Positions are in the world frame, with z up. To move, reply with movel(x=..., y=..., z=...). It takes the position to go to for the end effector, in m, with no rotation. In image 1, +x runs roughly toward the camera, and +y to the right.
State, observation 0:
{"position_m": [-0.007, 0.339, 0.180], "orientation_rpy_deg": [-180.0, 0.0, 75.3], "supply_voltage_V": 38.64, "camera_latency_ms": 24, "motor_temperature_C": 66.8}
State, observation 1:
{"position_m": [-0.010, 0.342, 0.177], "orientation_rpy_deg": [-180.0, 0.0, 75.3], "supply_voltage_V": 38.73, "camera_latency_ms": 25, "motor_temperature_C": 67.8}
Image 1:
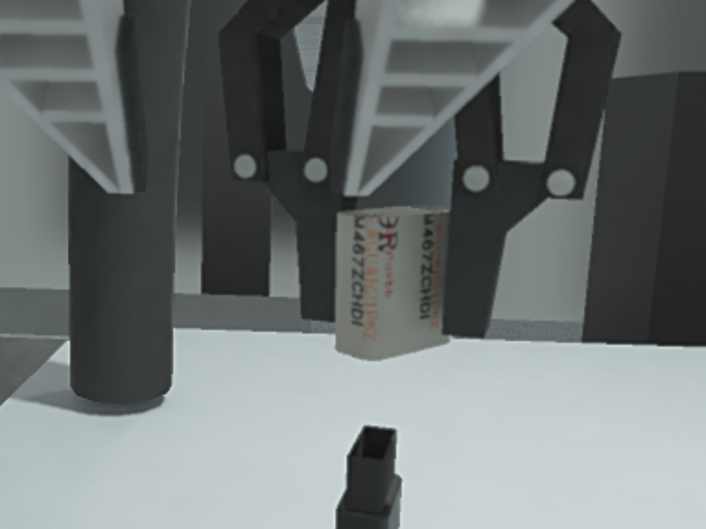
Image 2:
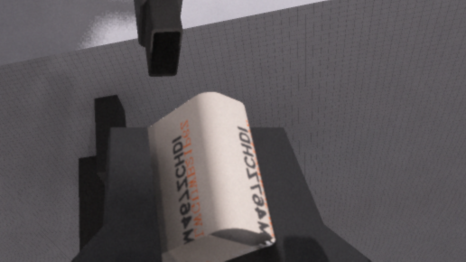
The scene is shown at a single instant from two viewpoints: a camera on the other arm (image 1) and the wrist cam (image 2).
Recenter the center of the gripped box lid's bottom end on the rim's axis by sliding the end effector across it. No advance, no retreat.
movel(x=-0.009, y=0.339, z=0.177)
